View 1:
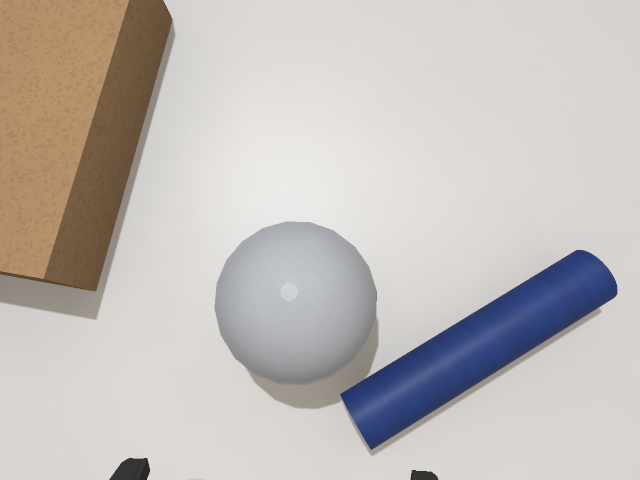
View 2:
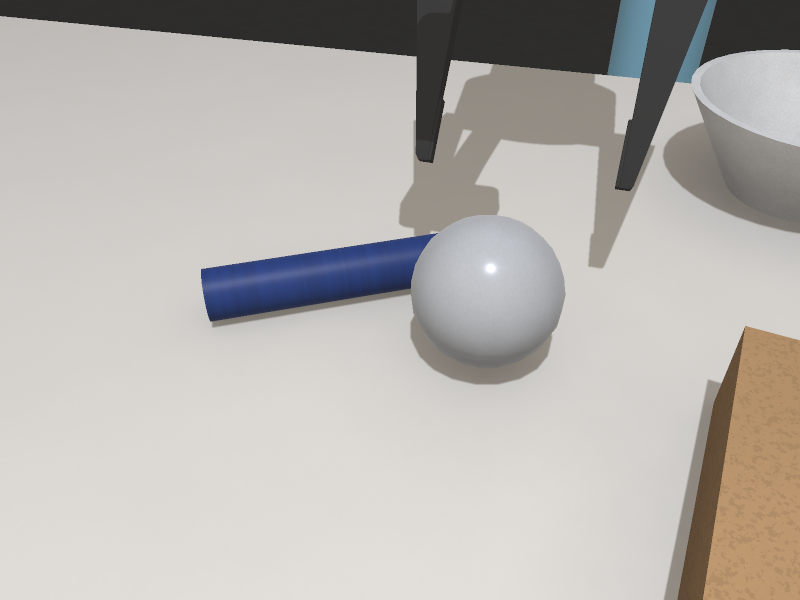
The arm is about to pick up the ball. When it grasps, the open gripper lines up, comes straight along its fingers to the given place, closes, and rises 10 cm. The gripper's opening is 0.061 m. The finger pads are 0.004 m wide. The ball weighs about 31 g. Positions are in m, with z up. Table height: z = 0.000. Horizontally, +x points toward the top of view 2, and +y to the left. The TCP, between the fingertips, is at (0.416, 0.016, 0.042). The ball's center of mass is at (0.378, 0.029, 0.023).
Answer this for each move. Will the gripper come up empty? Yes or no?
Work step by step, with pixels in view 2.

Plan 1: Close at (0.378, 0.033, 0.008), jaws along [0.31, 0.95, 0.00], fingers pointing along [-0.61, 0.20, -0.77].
Open fingertips: (381, 308) and (568, 346)
Their height above the table: 0.008 m
Way in: clear.
The fingers overlap it by 0.034 m from their tips.
Width at the pads: 0.043 m
Once gripped, the pads press on it about 25° from head-on.
Weight: about 31 g
Center of mass: (486, 291)
The pads can hold that.
Answer: No
